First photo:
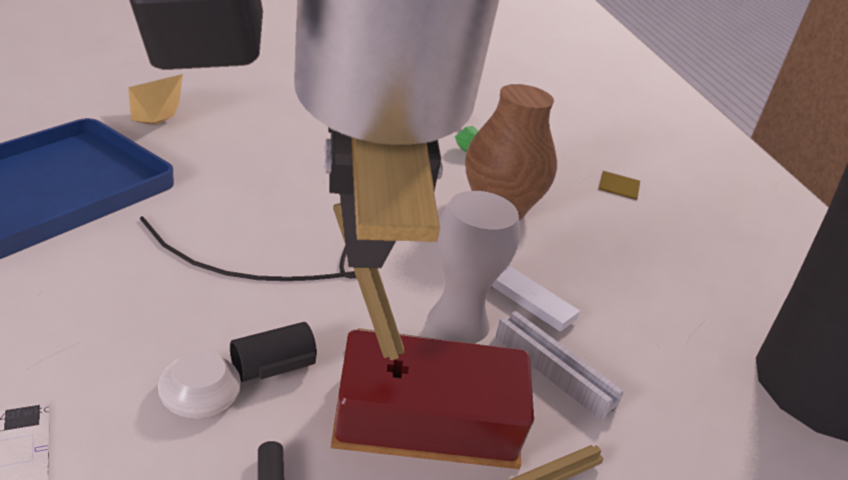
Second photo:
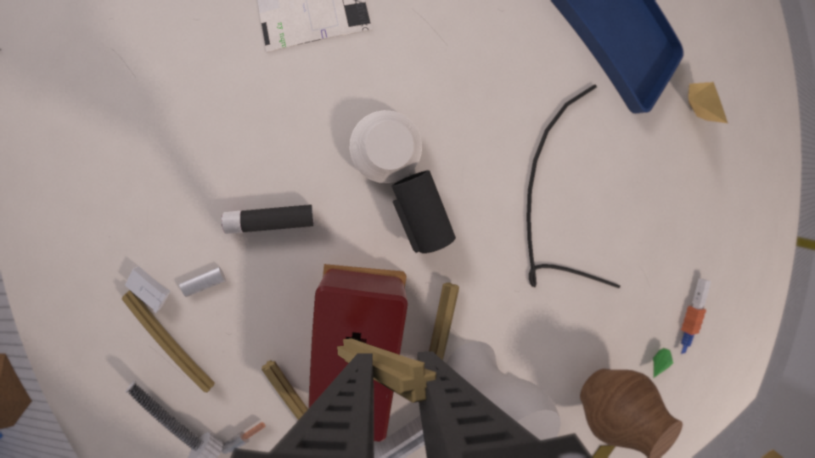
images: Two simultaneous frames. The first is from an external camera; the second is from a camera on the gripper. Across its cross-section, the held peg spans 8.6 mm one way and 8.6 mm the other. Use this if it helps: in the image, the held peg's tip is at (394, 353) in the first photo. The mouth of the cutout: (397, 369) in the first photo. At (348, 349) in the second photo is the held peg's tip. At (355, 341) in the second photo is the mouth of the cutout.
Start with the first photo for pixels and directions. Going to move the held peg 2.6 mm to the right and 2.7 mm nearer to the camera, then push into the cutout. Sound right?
Not yet. That move goes the wrong way. Tilt the held peg's tail end 24° to the right and 14° nearer to the camera, pivoting on its leading end. Turn it 8° clockwise, as seen from its tail end. Shift the held peg 2.6 mm to the right and 2.7 mm further from the camera. Then guide it straight in.
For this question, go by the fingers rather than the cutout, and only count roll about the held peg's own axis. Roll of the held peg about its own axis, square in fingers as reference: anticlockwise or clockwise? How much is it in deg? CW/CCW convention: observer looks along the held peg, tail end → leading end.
anticlockwise, 3°
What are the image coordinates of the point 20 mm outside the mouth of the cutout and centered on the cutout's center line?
(403, 339)
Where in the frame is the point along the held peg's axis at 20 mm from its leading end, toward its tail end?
(381, 314)
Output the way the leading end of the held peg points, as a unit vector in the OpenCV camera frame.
[0.24, 0.85, 0.46]
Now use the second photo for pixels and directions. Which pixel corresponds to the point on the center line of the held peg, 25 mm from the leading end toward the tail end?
(364, 357)
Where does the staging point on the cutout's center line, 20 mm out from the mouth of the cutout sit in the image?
(352, 364)
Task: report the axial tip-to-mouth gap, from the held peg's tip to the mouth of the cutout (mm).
13.4 mm
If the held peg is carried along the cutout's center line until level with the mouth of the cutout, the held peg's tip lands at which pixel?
(350, 335)
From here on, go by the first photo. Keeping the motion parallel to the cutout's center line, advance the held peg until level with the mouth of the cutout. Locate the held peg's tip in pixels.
(390, 373)
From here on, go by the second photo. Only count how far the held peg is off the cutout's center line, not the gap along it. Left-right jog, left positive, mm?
-2.6 mm
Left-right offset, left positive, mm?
2.6 mm
